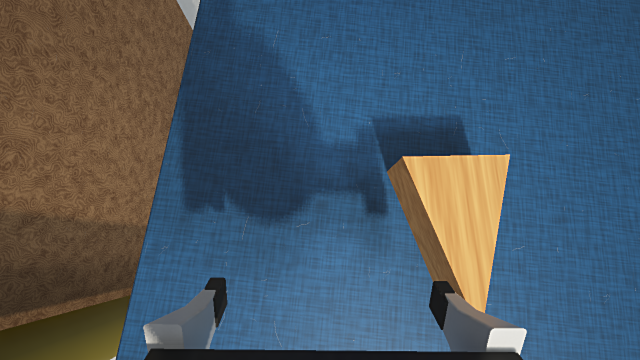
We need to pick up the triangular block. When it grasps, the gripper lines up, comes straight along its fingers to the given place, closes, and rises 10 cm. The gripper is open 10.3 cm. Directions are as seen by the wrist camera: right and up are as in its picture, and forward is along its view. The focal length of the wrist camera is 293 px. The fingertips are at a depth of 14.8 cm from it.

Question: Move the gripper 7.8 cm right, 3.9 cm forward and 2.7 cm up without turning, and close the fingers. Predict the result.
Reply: It's held firmly, and lifts cleanly.
